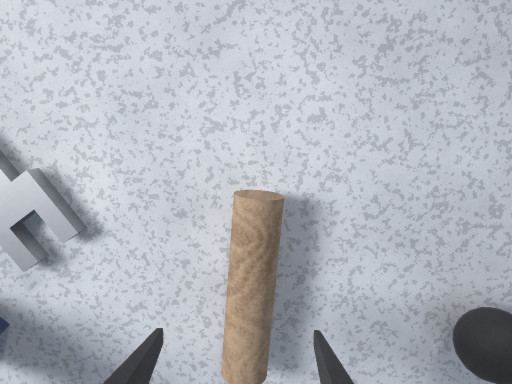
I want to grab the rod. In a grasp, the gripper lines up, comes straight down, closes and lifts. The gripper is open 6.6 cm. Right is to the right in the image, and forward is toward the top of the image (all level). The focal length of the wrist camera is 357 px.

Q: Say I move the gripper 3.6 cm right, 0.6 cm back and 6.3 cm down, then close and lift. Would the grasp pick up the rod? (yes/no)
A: no

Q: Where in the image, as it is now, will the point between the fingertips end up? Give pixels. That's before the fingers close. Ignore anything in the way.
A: (303, 285)

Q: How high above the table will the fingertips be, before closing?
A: 0.8 cm

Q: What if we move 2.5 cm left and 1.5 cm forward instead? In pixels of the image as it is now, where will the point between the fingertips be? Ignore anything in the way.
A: (180, 303)

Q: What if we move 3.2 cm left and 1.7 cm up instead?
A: (153, 361)

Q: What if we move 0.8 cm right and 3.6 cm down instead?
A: (257, 297)

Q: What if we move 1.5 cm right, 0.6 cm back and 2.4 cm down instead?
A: (270, 319)
